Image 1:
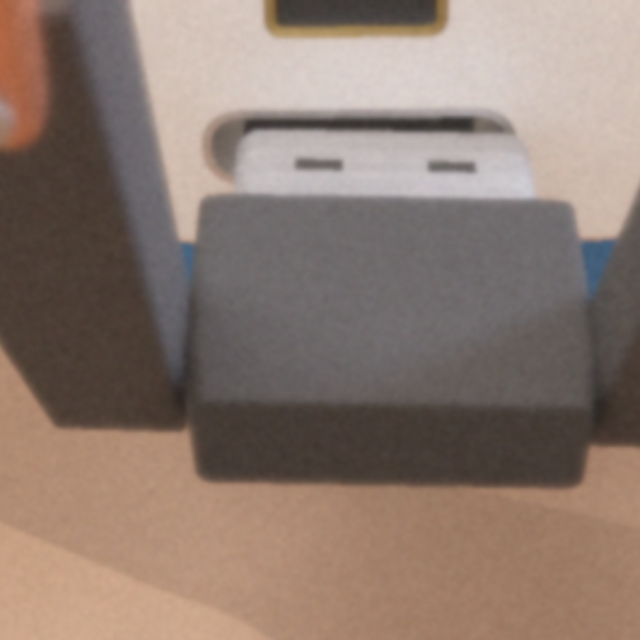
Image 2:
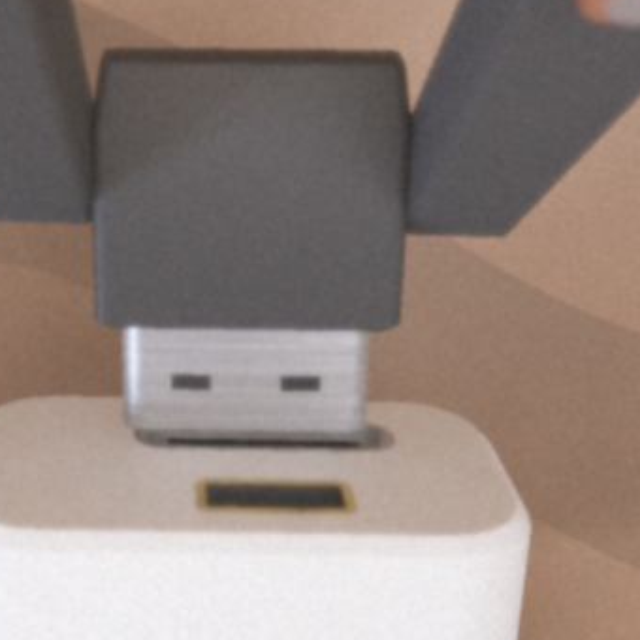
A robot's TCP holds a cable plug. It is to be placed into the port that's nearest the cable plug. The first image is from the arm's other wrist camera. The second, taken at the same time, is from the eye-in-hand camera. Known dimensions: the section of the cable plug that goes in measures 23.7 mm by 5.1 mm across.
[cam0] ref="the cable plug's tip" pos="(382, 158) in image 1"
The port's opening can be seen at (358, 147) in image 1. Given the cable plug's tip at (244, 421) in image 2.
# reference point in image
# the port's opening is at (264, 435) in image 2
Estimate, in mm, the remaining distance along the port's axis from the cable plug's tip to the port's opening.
1.4 mm
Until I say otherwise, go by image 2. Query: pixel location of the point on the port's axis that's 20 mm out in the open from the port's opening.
(274, 239)
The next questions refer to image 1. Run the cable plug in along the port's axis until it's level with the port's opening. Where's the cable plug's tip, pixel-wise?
(383, 148)
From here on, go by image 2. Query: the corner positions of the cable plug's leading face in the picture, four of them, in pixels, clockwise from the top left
(126, 408), (362, 411), (367, 434), (122, 430)
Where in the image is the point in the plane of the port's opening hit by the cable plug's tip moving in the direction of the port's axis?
(243, 434)
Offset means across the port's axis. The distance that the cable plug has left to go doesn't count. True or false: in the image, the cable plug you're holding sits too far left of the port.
True
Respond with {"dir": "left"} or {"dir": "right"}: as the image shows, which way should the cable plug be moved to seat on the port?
{"dir": "right"}
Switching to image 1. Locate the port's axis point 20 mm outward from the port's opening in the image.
(353, 300)
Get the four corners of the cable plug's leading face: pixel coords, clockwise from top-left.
(237, 127), (531, 133), (524, 188), (238, 183)
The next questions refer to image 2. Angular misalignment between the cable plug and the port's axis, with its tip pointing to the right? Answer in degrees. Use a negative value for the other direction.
+1
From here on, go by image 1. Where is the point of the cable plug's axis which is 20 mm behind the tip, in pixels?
(387, 305)
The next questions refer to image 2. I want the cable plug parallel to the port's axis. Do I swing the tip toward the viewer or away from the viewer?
toward
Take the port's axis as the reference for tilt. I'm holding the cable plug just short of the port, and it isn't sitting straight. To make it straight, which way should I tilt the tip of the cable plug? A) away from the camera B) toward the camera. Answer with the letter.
B
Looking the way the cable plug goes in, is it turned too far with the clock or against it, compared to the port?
With it
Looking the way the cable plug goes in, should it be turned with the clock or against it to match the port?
Against it
